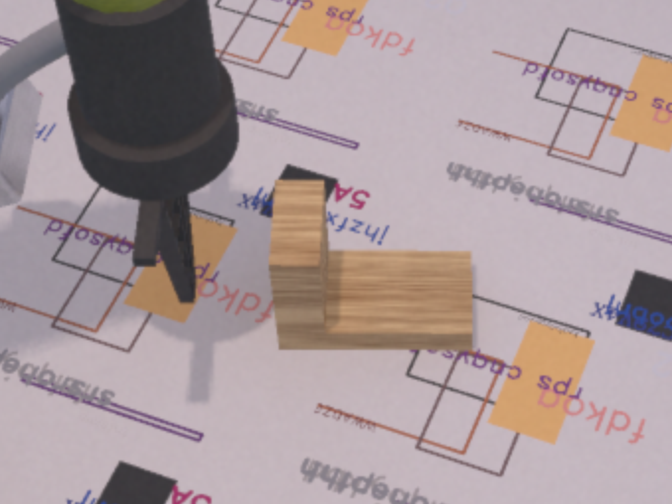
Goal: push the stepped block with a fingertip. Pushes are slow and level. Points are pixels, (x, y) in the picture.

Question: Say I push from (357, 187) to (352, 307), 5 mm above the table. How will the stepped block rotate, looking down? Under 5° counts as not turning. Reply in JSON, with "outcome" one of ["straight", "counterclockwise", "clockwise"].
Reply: {"outcome": "clockwise"}
